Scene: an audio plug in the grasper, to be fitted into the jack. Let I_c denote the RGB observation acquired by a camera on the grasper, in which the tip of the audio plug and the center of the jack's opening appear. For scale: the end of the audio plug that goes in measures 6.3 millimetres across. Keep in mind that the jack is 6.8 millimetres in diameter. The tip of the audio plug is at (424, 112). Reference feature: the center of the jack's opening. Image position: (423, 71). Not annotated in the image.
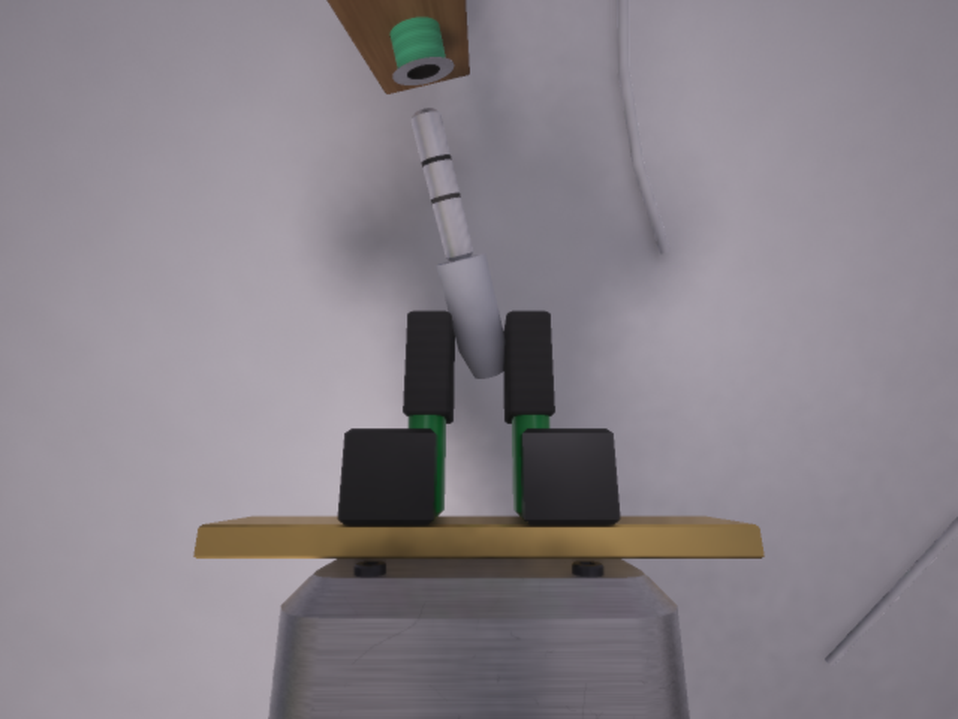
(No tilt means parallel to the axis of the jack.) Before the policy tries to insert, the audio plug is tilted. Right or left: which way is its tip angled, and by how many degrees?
Left, 2 degrees

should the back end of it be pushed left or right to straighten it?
left

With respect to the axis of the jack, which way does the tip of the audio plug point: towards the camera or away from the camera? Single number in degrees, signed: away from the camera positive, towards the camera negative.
-1
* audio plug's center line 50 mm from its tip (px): (481, 343)
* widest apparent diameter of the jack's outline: 34 px
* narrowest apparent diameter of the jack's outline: 14 px
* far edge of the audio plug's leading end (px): (425, 115)
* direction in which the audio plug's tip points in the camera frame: [-0.23, -0.93, -0.27]
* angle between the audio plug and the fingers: 34 degrees
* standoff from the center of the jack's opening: 6.7 mm
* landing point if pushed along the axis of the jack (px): (416, 75)
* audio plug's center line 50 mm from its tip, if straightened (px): (475, 346)
